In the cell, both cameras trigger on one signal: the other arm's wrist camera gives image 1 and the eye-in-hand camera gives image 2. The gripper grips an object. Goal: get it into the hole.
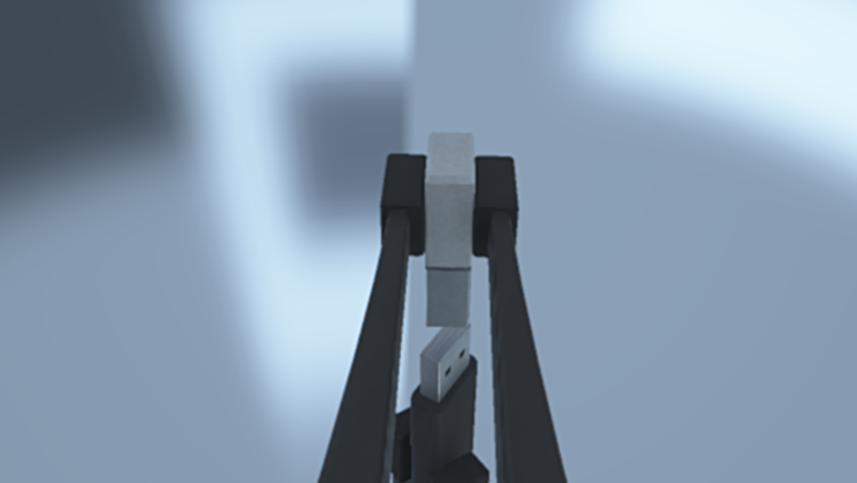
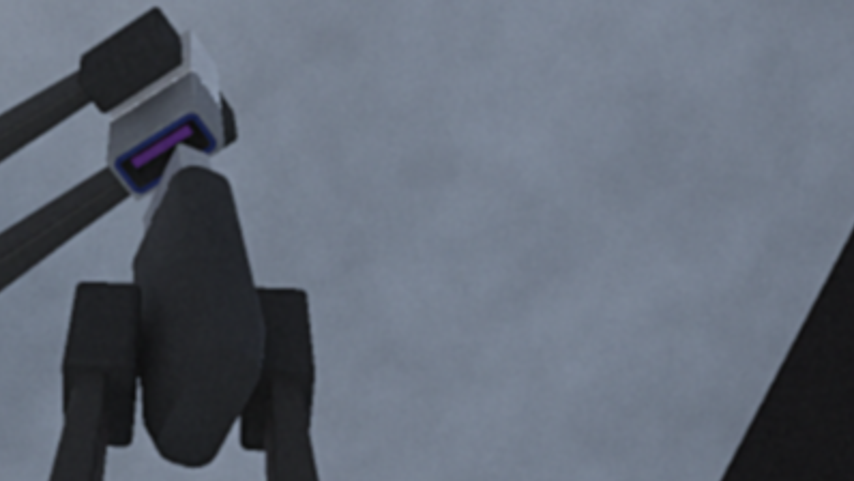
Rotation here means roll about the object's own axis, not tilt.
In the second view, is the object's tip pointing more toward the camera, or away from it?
away
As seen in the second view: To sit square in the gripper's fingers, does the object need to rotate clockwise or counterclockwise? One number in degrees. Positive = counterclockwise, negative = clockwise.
23
